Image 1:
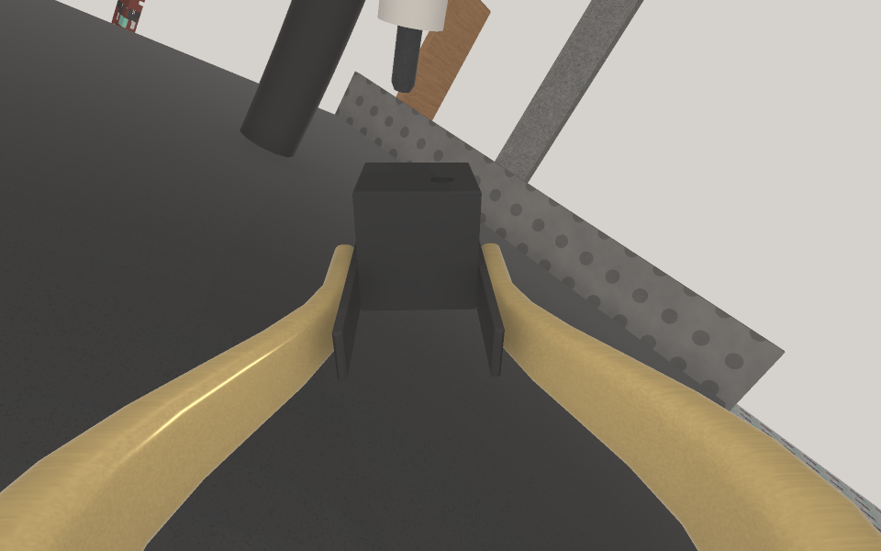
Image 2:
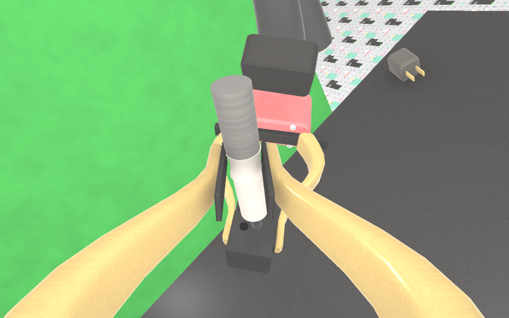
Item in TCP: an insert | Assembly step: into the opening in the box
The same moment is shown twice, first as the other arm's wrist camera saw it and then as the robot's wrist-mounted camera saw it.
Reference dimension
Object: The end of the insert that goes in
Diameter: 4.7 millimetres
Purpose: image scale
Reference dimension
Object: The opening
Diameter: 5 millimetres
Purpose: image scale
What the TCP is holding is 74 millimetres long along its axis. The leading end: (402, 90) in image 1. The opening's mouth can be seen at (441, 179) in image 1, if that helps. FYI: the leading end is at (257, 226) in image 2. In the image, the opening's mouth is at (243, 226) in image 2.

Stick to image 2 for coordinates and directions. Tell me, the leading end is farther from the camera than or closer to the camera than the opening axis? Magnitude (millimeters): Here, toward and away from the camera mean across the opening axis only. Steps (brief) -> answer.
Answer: Image 2: leading end at (257, 226), opening at (243, 226)
Image 1: leading end at (402, 90), opening at (441, 179)
Let g be the gap along the axis, d the offset away from image 2's camera, and s the offset to the right in image 2
s ≈ 6.8 mm
In image 2 it looks -0.2 mm out along the axis: 0.43 g + 0.9 d - 0.05 s = -0.2
In image 1 it looks 17.4 mm out along the axis: 0.97 g - 0.25 d - 0.05 s = 17.4
Solving: g = 16.3 mm, d = -7.6 mm
=> 7.6 mm closer
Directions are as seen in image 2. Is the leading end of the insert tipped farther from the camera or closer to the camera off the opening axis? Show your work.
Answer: If it were straight, the insert would be seen about 26° from end-on
It's seen about 36° from end-on
Its rear end leans 36 - 26 = 10° farther from the camera, so its leading end points closer to the camera
=> Closer
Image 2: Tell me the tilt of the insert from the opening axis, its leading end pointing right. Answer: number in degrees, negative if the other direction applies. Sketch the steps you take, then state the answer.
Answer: Leading end at (257, 226)
50 mm back along its center line: (242, 145)
If it were straight, that would be at (261, 161)
The difference has a component of 19.5 px left
At about 2.82 px/mm, that's 19.5 / 2.82 = 6.9 mm
Its rear end leans asin(6.9 / 50) = 8° that way, so its leading end points right
=> 8
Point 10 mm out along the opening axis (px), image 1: (442, 128)
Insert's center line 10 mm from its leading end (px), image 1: (409, 35)
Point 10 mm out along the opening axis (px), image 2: (243, 217)
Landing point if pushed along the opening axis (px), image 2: (256, 239)
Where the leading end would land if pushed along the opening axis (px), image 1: (404, 171)
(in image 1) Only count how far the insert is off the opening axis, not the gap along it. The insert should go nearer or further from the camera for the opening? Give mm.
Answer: Nearer, 6.6 mm.
